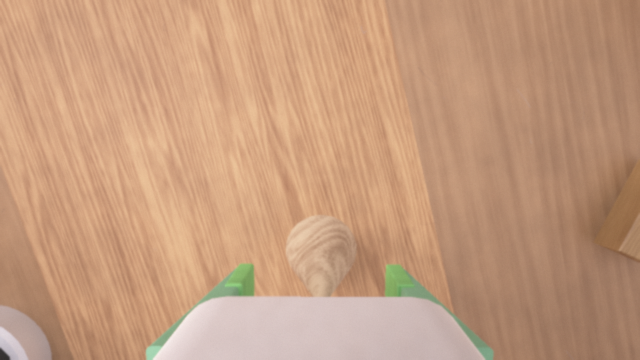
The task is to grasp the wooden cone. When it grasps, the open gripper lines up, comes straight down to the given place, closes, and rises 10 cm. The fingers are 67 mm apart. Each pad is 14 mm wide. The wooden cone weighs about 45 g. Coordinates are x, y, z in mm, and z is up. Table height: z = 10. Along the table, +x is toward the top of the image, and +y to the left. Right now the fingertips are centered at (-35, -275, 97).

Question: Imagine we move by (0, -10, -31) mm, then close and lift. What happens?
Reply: A finger catches its edge, and pushes it aside.

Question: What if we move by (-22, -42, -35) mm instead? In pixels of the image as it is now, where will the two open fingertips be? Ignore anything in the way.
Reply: (333, 288) and (438, 289)

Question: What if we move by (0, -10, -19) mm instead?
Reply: (279, 265) and (395, 265)
